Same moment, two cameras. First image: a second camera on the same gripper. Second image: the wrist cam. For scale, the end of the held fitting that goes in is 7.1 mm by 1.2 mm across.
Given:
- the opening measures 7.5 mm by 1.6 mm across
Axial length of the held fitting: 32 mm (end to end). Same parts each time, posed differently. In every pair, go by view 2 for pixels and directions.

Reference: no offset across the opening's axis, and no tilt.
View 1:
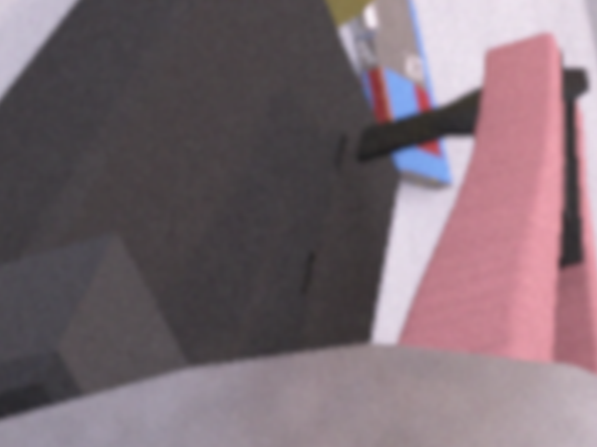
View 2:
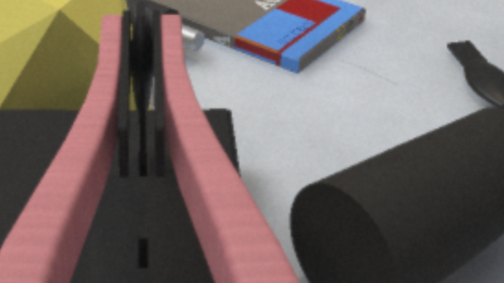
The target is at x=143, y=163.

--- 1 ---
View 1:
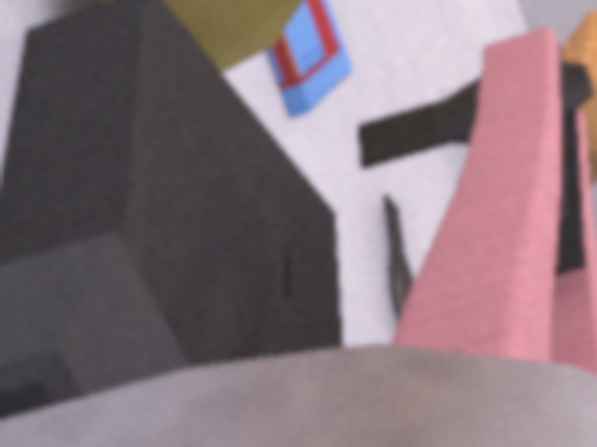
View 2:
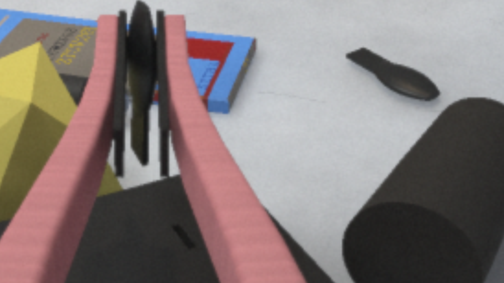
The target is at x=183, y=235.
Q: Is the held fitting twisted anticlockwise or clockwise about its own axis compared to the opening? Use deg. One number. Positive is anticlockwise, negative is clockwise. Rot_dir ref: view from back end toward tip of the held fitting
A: -4

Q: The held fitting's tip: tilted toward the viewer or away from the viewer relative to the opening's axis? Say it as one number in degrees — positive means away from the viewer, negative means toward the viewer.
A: -1

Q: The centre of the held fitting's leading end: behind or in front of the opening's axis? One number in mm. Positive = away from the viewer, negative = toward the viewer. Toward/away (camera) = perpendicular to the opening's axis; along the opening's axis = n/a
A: 10.2
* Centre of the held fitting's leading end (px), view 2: x=139, y=156
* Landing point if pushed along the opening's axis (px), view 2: x=141, y=204
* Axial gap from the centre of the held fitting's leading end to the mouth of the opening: 11.7 mm

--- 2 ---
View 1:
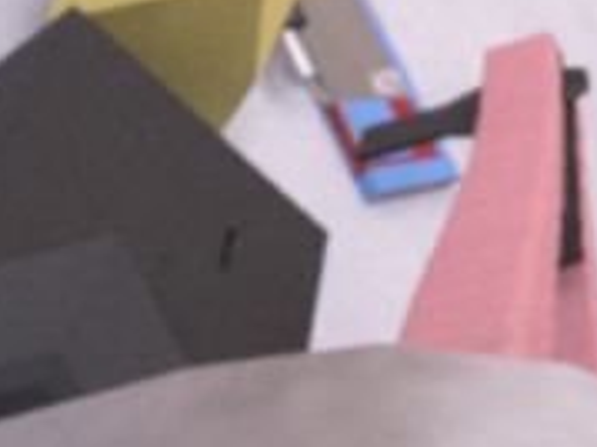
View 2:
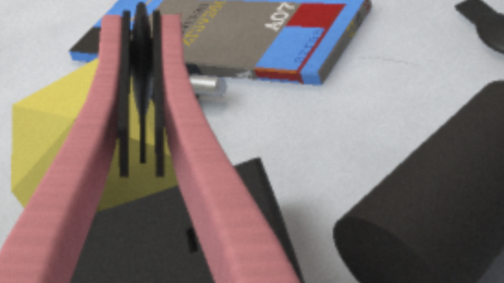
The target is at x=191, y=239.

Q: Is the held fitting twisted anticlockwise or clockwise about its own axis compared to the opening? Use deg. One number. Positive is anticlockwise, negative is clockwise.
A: -5

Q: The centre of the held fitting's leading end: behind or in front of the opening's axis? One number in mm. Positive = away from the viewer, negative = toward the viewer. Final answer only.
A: 0.9
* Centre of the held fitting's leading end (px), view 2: x=143, y=153
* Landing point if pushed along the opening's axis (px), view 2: x=184, y=239
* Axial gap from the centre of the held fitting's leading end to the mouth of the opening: 24.8 mm

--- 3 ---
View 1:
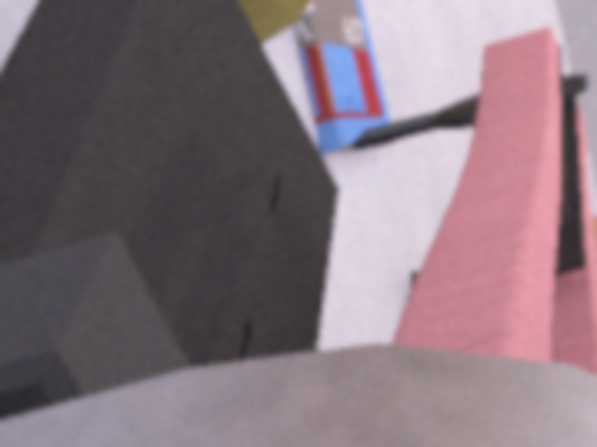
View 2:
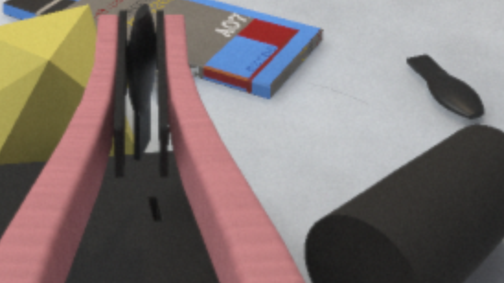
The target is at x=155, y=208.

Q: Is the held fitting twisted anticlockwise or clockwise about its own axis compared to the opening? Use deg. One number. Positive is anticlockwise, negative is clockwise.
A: -26

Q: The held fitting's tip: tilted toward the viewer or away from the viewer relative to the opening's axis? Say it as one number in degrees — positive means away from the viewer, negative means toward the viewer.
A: 3

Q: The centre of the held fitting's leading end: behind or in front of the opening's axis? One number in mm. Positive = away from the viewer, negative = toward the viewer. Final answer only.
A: 3.5
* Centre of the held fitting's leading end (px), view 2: x=142, y=149
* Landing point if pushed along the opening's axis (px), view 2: x=143, y=197
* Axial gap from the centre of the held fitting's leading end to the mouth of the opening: 12.1 mm
